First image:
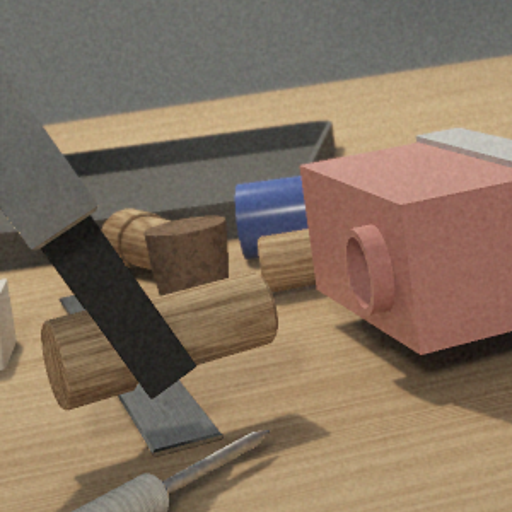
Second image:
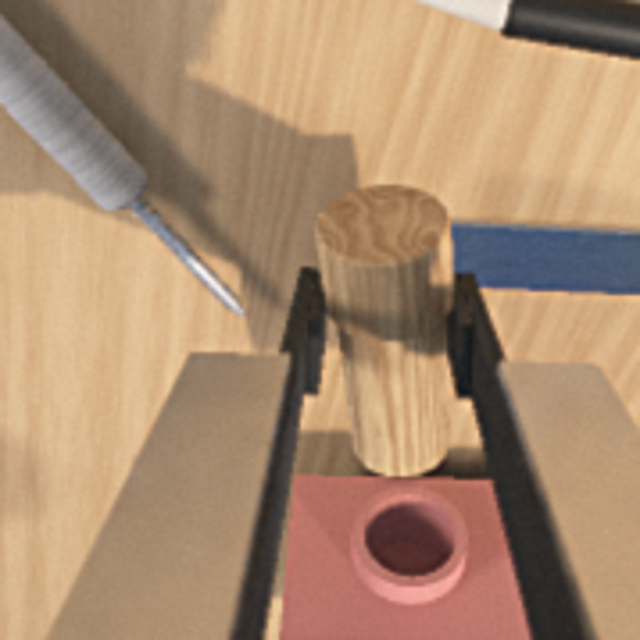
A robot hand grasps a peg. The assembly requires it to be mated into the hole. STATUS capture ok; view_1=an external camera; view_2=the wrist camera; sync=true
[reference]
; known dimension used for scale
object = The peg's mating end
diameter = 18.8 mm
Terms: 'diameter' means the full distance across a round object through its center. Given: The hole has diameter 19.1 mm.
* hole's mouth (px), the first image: [358, 272]
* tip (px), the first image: [265, 306]
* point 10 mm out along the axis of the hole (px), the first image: [321, 281]
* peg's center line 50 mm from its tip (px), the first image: [65, 363]
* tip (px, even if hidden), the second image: [402, 440]
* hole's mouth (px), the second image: [410, 534]
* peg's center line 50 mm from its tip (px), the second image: [383, 234]
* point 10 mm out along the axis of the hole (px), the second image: [413, 504]
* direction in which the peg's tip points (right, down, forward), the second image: [0.07, 0.83, 0.56]
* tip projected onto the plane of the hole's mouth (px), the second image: [395, 523]
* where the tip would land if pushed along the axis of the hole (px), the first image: [363, 283]
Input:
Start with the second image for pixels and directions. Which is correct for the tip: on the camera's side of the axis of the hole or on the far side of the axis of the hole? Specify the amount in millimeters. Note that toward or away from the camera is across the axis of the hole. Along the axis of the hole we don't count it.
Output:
far side, 2 mm
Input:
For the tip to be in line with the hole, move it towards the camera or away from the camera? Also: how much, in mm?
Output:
towards, 2 mm
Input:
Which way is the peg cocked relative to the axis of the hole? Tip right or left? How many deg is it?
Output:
right, 6 degrees
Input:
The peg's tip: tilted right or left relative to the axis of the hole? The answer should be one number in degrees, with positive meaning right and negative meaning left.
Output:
6
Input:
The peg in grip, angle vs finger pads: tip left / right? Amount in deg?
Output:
right, 6 degrees
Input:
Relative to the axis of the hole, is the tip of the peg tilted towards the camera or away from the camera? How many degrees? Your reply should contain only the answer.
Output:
0 degrees
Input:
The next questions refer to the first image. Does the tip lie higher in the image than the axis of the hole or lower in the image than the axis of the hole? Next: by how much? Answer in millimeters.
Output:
lower, 3 mm
